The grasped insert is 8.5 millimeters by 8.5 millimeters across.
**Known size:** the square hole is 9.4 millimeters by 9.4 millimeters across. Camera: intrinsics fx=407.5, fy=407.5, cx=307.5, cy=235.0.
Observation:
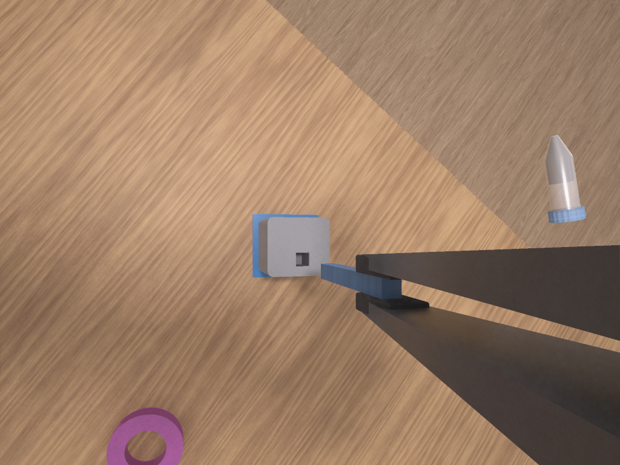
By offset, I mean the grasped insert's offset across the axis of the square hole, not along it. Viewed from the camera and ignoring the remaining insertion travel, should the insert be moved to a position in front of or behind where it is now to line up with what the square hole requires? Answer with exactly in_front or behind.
in_front
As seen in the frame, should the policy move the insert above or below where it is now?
Above
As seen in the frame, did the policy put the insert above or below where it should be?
Below
